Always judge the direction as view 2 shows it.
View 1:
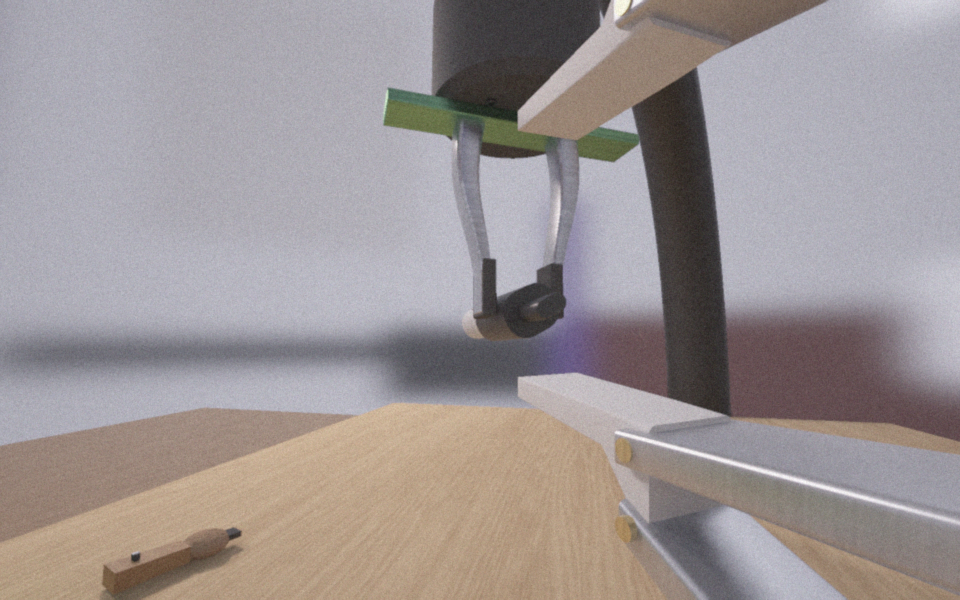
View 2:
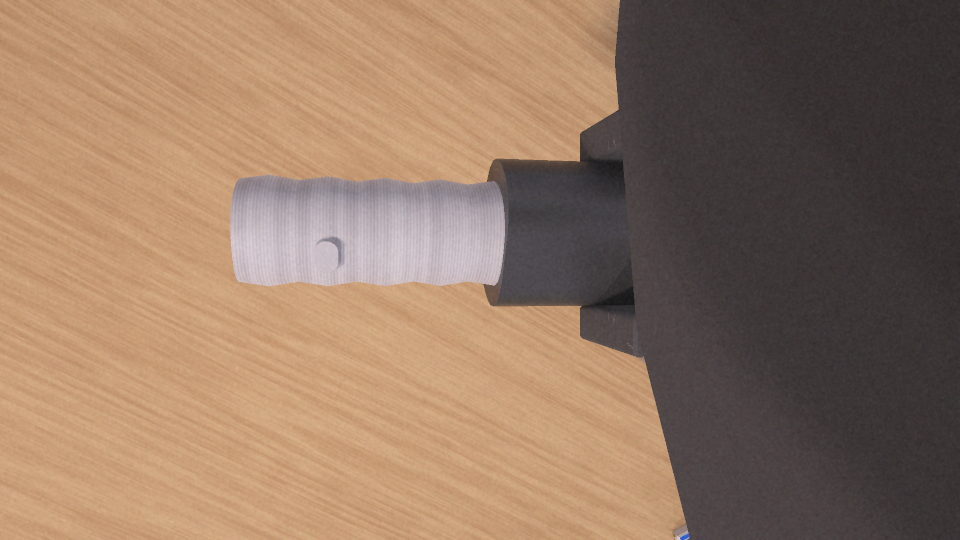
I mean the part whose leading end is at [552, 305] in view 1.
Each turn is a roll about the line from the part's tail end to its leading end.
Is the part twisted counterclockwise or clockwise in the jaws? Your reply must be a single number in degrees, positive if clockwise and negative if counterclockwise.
28

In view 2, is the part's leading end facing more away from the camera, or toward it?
away
